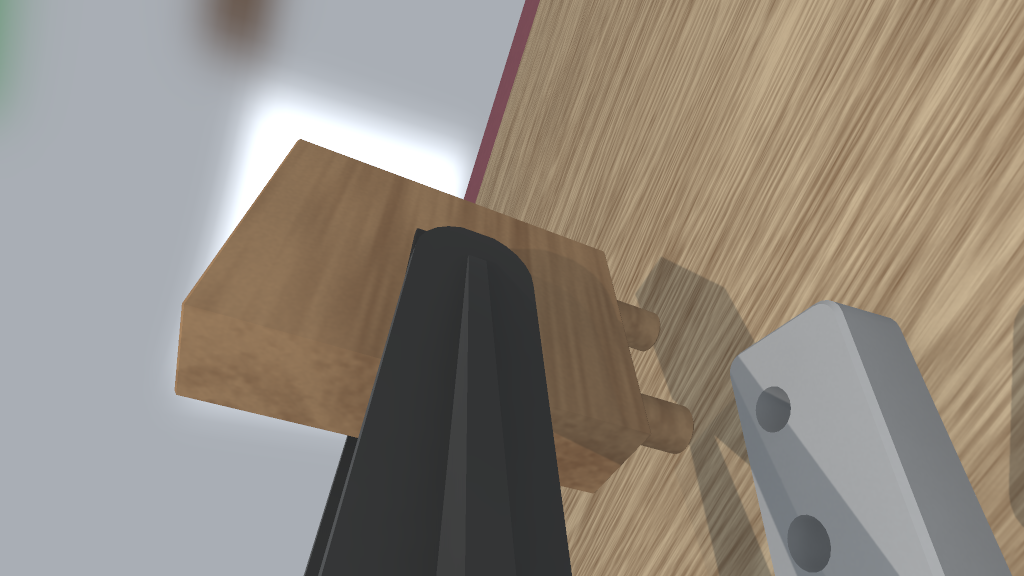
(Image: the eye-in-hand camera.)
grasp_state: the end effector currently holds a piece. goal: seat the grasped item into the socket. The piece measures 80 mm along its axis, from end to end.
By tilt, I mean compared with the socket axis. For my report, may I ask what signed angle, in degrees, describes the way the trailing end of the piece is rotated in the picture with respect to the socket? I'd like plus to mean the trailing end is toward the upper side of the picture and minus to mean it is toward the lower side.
+4°
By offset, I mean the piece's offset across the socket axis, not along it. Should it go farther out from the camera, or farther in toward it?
Farther in toward the camera, 8 mm.
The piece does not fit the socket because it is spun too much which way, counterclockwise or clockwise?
counterclockwise
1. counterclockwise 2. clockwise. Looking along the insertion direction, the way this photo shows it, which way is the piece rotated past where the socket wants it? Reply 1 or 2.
1
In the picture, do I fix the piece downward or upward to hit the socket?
Fix it downward in the picture.
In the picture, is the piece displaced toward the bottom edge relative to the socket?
No
